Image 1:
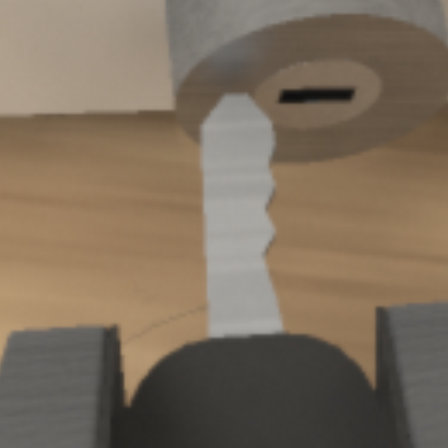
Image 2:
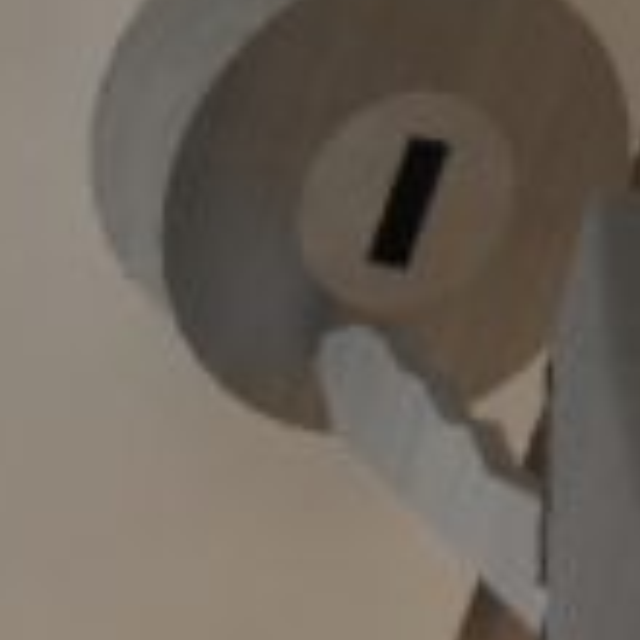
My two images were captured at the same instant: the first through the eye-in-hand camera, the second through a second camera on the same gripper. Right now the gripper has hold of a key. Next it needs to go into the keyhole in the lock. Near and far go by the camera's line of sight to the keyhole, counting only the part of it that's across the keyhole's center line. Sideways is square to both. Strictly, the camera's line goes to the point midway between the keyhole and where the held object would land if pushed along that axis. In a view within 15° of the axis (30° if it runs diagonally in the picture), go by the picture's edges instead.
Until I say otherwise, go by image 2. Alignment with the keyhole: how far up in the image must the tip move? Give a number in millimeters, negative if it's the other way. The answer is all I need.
8.4
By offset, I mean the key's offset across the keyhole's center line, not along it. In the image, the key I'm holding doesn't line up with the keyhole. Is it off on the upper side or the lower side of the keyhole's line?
lower
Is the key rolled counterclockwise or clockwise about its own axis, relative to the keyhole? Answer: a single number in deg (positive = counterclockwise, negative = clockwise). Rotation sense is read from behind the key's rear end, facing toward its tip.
9
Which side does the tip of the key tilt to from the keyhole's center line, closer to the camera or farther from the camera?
closer
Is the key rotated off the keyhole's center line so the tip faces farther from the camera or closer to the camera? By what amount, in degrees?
8 degrees closer
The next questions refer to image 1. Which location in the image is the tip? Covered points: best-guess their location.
(235, 98)
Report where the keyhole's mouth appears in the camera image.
(316, 95)
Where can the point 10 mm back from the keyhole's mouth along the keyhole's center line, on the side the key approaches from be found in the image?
(332, 185)
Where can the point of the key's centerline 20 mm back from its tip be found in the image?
(246, 306)
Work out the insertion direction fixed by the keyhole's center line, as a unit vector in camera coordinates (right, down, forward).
[-0.14, -0.80, 0.58]
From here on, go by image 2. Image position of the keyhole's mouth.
(408, 202)
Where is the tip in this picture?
(336, 349)
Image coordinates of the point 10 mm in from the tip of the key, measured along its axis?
(433, 441)
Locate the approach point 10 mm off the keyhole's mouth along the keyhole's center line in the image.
(490, 275)
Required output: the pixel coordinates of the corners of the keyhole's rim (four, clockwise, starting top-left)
(409, 133), (452, 142), (406, 269), (364, 262)
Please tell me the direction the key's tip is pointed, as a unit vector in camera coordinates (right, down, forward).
[-0.57, -0.40, 0.72]
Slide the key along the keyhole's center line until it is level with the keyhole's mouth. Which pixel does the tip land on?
(326, 339)
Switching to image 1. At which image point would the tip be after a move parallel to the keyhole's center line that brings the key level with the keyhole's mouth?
(234, 86)
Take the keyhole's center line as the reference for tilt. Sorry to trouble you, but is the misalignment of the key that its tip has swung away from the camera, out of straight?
No
